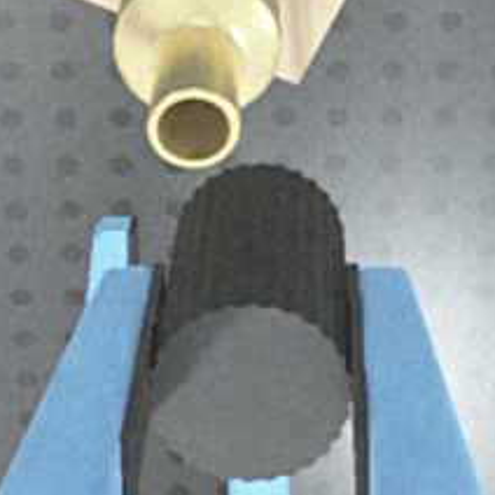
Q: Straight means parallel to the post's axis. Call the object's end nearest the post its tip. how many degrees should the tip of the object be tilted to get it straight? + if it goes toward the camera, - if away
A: +7°
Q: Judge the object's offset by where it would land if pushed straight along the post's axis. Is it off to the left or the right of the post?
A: right
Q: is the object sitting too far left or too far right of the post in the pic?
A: too far right
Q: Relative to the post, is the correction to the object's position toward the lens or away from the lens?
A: Away from the lens
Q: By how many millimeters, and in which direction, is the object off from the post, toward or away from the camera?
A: 3.2 mm toward the camera
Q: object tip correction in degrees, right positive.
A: -3
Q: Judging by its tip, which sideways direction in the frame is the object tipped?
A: Right
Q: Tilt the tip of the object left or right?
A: Left
